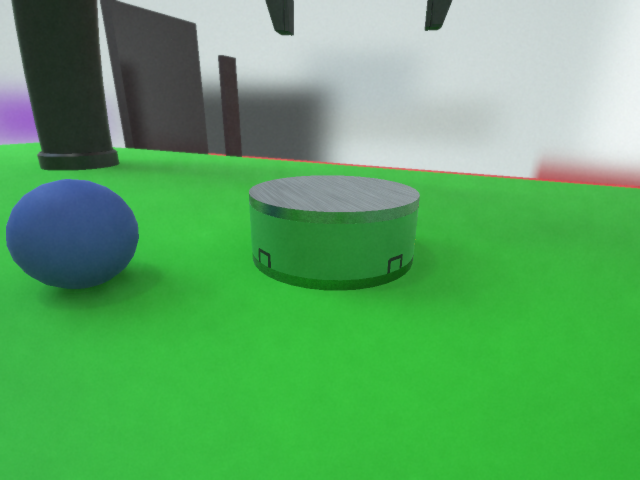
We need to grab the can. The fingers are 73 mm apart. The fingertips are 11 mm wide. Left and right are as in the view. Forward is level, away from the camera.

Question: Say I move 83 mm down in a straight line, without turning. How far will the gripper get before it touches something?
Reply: All the way
